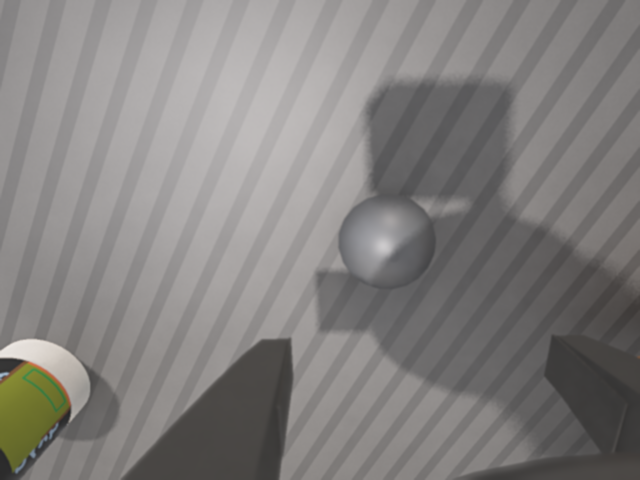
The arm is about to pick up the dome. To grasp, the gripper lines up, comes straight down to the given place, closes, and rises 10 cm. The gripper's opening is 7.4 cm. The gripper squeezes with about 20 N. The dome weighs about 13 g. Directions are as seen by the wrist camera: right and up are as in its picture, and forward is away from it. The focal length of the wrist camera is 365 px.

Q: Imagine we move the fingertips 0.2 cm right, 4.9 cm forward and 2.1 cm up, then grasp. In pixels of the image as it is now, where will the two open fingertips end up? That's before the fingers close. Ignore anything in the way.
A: (306, 272) and (481, 269)

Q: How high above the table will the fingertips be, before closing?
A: 1.5 cm

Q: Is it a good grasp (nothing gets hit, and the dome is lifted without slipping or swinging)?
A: No.

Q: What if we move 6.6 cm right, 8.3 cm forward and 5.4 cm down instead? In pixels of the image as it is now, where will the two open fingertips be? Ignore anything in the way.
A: (431, 409) and (575, 408)

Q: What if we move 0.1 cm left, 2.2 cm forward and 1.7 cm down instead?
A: (294, 385) and (506, 383)

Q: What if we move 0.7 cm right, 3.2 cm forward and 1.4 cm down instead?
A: (317, 366) and (513, 364)
